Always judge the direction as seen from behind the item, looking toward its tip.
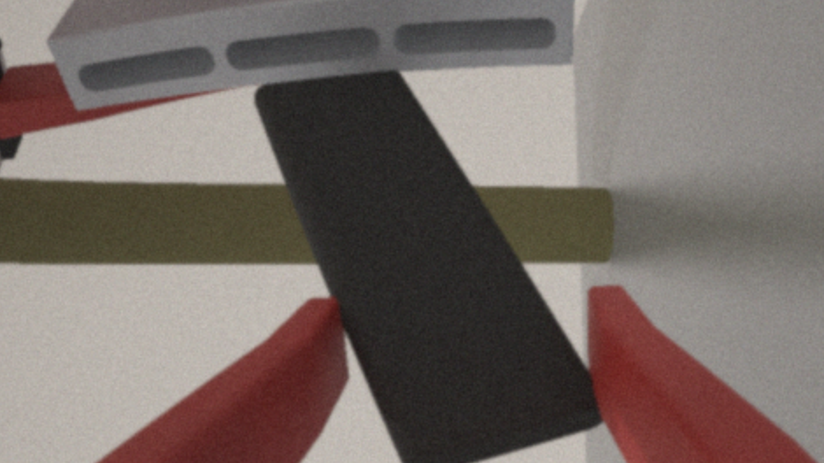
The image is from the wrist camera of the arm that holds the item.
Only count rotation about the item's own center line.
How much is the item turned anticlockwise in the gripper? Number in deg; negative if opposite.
-15
